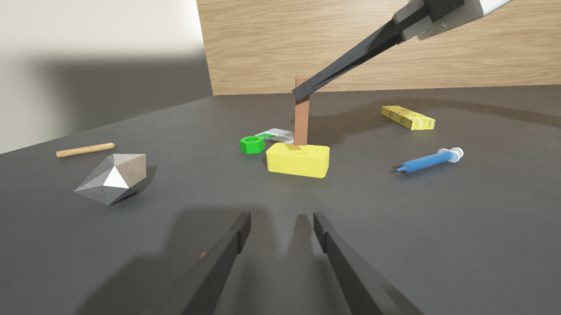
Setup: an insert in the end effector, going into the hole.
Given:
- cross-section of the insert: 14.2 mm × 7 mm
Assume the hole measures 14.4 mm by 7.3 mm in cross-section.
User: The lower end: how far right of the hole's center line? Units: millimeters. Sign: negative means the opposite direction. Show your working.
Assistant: Lower end at (299,144), hole at (298,152)
Gap along the axis ≈ 11.1 mm
Pushed straight in, it lands at (300,153)
Its miss has a component of 1.2 px right
Scale that way ≈ 0.87 px/mm
Offset = 1.2 / 0.87 = 1.4 mm
Final answer: +1.4

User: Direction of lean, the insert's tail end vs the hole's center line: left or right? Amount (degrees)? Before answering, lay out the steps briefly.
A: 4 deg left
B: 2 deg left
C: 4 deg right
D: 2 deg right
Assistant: Lower end at (299,144)
50 mm back along its center line: (302,98)
If it were straight, that would be at (299,99)
The difference has a component of 3.1 px right
At about 0.98 px/mm, that's 3.1 / 0.98 = 3.2 mm
Its tail end leans asin(3.2 / 50) = 4° that way, so its lower end points left
Final answer: C

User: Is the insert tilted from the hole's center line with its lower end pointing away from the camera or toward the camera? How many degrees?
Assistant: toward, 1 deg
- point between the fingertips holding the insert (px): (298,94)
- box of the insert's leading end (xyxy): [293, 143, 306, 145]
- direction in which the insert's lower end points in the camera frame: [-0.01, 0.92, 0.38]
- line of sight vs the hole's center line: 67 deg
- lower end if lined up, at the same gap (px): (298,143)
